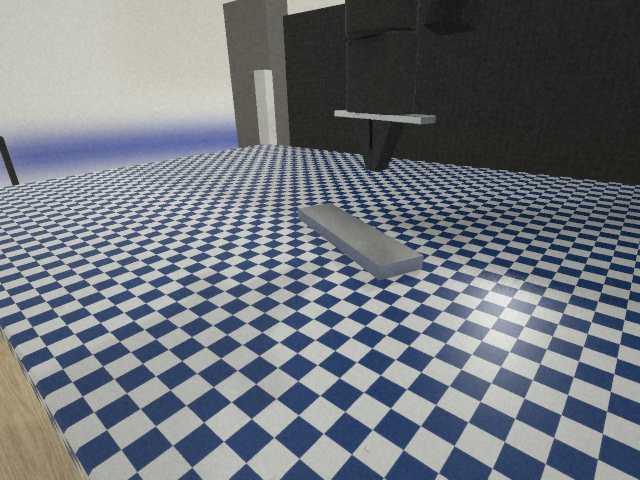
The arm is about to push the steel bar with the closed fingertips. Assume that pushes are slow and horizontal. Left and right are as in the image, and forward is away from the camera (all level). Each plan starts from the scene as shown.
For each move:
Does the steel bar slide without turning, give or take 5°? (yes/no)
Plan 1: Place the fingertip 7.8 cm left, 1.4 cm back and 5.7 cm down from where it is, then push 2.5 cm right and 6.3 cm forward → no
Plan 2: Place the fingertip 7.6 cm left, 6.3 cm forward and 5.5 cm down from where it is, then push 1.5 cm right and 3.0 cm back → yes
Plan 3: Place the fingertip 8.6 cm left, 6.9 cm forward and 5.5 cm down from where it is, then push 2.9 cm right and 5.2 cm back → yes
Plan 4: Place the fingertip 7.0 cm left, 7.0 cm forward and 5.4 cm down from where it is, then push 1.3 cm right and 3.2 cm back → yes
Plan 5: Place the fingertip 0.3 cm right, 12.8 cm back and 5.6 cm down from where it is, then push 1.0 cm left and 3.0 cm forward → yes
